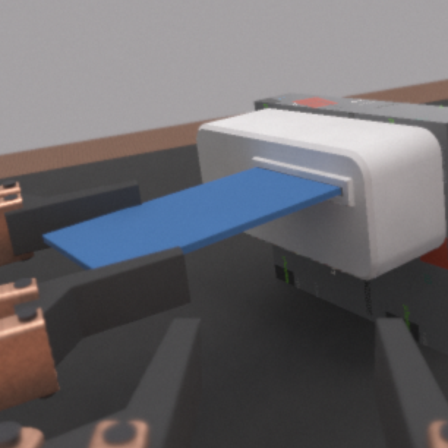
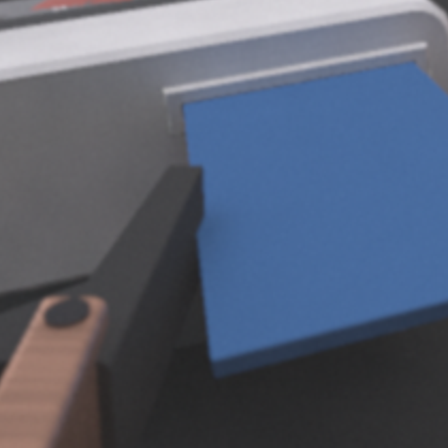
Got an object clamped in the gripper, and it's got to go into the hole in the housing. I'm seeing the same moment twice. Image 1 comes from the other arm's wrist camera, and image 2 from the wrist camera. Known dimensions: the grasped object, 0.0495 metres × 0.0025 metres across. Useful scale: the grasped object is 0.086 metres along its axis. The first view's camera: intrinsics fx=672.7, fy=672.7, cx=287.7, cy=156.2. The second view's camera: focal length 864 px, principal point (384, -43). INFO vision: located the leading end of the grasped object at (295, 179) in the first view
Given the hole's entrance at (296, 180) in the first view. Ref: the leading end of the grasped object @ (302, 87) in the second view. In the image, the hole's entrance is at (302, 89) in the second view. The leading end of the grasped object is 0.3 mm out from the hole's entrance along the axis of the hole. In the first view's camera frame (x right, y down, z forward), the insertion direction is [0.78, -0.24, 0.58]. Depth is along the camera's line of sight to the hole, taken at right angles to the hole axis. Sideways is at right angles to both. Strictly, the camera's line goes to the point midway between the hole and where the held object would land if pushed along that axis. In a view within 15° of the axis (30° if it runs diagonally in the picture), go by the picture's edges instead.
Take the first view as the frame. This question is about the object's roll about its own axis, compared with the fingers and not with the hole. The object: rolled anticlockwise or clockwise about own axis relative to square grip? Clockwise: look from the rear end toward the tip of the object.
Anticlockwise
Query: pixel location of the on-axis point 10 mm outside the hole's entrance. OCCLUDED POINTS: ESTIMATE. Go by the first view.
(275, 187)
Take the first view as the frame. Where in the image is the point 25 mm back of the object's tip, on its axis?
(240, 198)
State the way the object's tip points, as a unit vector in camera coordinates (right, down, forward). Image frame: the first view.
[0.78, -0.25, 0.58]
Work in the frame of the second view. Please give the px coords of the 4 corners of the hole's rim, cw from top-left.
(180, 103), (415, 60), (417, 75), (183, 119)
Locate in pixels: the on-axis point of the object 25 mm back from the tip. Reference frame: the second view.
(325, 129)
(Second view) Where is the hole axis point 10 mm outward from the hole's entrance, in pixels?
(310, 104)
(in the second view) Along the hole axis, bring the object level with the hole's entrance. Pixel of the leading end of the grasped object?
(302, 87)
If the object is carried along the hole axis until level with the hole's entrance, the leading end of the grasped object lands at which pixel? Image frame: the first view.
(296, 179)
